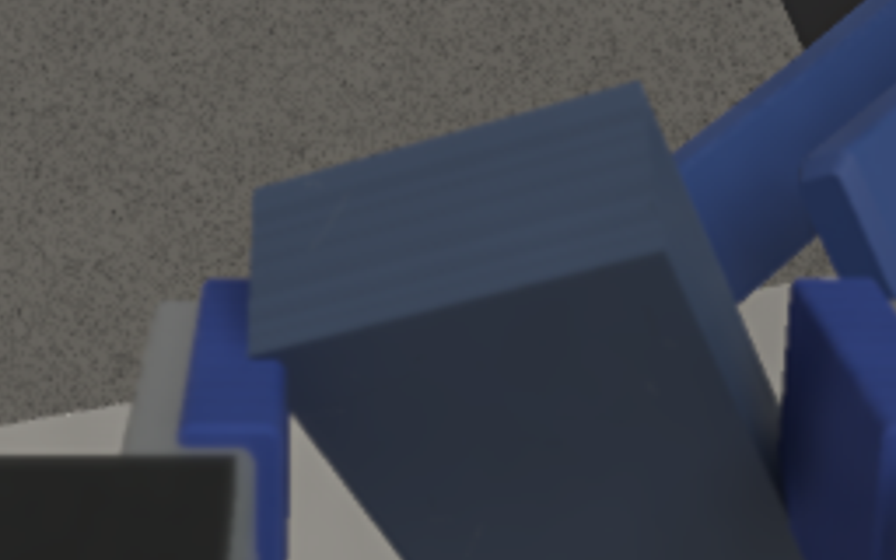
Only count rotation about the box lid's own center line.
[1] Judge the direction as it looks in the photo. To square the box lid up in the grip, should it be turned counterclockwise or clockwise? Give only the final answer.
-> Clockwise
